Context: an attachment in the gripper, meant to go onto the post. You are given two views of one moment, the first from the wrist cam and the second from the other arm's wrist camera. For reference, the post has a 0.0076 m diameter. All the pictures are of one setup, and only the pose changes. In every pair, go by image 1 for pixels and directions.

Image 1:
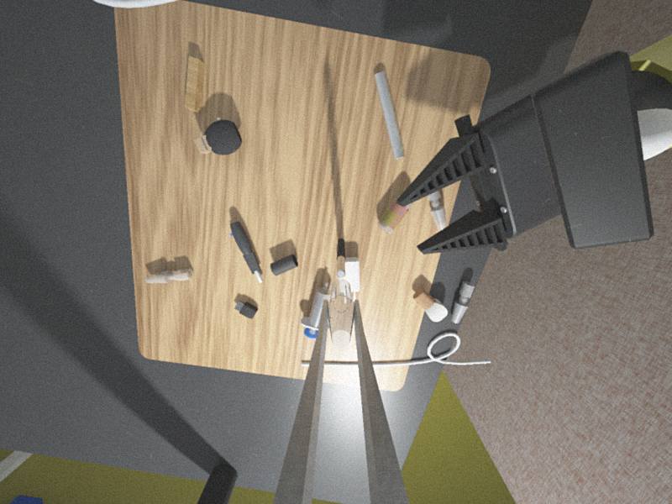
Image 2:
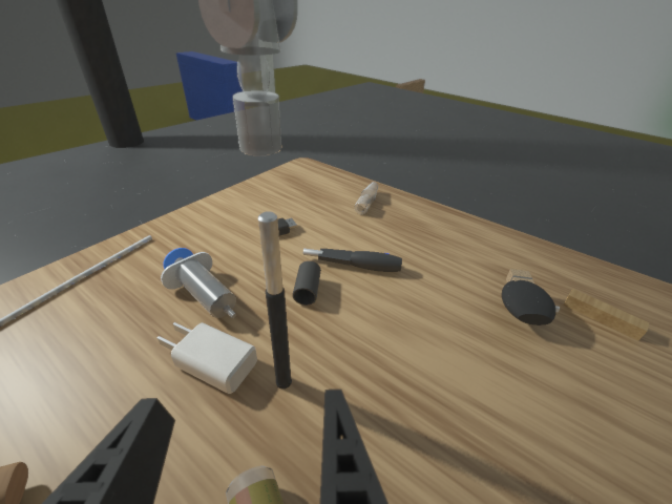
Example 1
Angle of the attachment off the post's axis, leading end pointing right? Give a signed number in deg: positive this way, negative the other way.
0
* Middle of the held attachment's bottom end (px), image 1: (341, 287)
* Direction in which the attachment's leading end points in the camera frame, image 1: [0.00, -0.26, 0.97]

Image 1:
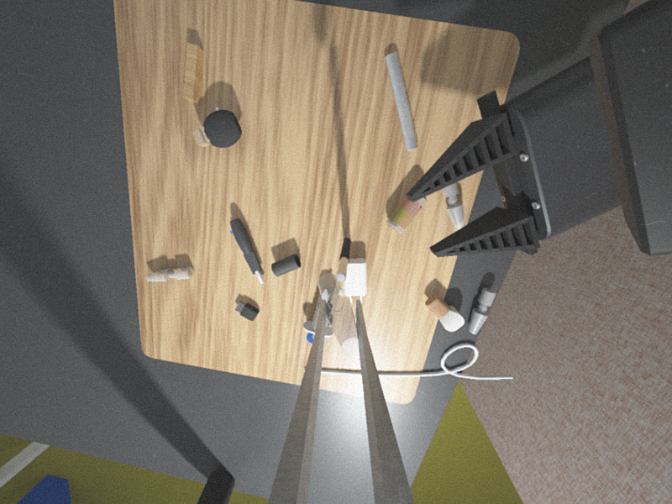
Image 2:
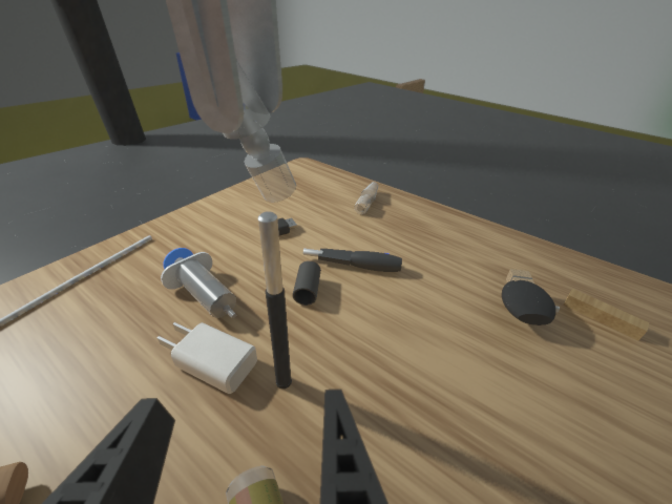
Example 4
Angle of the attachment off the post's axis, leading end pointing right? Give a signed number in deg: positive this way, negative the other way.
-20
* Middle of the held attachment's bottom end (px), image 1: (327, 281)
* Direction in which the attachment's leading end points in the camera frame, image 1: [-0.25, -0.42, 0.88]

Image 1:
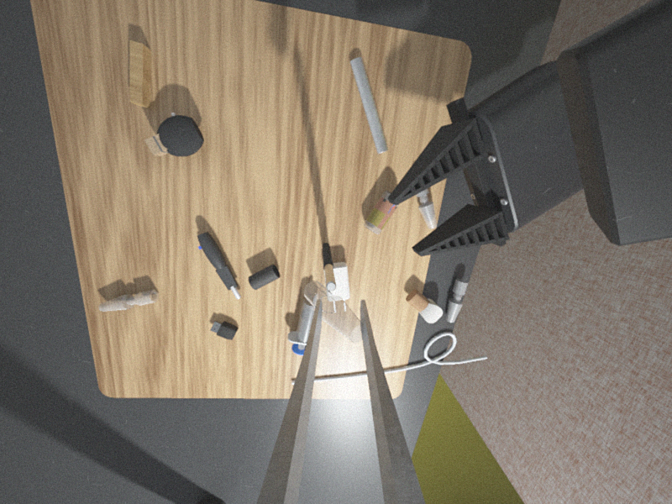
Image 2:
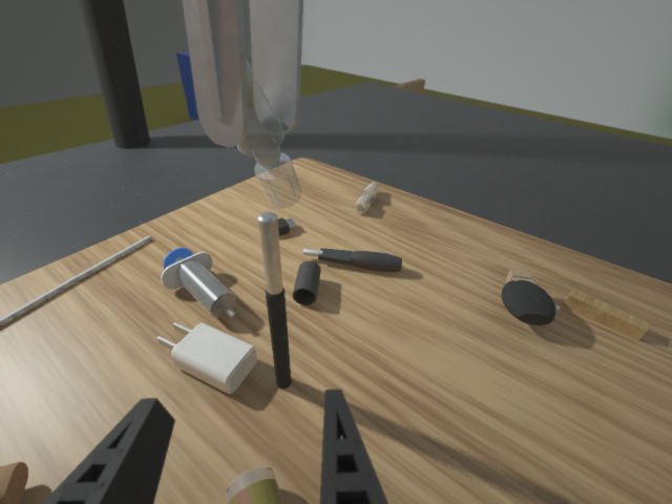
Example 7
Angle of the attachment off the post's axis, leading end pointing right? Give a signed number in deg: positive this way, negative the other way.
-24
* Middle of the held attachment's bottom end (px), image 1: (313, 290)
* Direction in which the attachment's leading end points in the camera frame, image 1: [-0.48, -0.22, 0.85]
